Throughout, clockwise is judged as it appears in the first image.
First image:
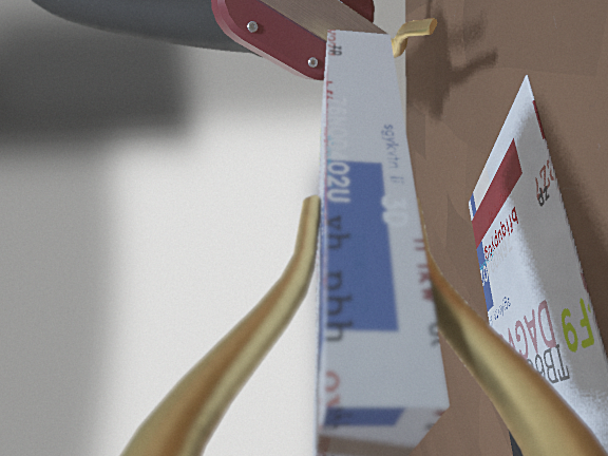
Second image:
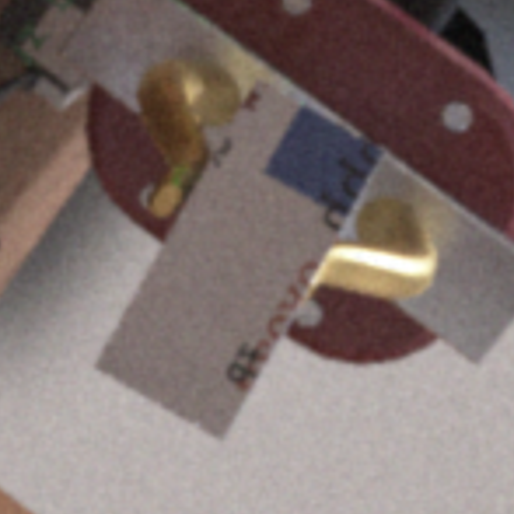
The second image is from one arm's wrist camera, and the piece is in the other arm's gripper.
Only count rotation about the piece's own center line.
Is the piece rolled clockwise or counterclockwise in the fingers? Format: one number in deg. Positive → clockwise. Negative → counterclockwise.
+7
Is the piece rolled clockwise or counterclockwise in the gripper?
clockwise
